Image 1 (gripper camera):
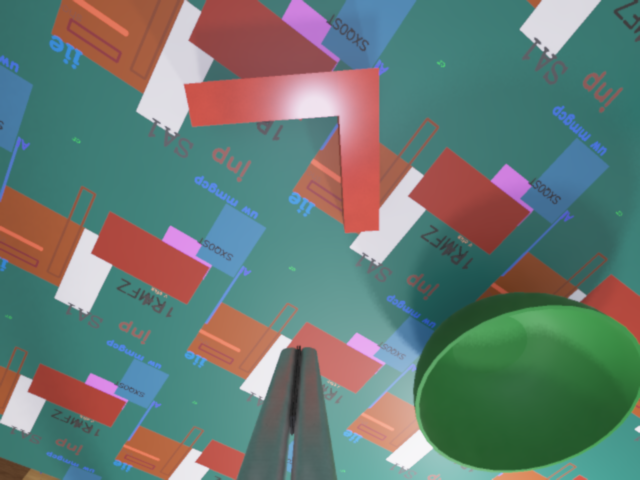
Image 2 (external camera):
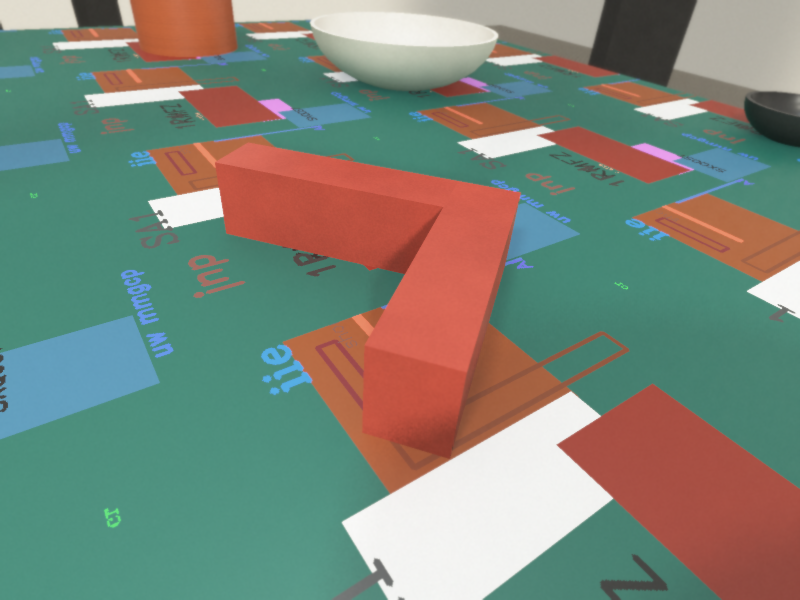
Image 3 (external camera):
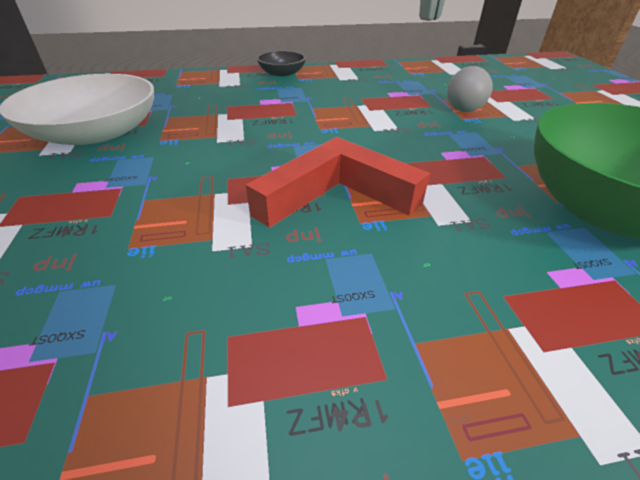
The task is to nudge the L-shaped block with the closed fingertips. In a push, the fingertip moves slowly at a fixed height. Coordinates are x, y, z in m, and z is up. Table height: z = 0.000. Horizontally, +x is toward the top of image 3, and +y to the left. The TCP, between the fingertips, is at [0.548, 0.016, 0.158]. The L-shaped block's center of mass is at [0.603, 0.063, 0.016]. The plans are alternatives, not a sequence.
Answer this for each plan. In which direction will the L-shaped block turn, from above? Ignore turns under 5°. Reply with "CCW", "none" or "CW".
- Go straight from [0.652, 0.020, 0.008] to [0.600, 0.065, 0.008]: none
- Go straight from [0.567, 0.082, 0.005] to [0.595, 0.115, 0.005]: CW
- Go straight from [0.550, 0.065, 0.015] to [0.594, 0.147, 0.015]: CW
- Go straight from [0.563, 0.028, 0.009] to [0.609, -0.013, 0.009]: CCW
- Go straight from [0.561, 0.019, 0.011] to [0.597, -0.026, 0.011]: CCW
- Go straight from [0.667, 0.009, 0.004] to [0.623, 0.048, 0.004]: none
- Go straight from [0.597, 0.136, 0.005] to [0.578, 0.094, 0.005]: CCW
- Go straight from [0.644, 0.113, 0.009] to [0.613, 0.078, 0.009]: none
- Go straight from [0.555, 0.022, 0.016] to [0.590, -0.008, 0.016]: CCW
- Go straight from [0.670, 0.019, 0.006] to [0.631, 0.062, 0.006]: CCW
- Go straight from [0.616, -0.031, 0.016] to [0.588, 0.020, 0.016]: CW
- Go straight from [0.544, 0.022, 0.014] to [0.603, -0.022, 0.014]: CCW
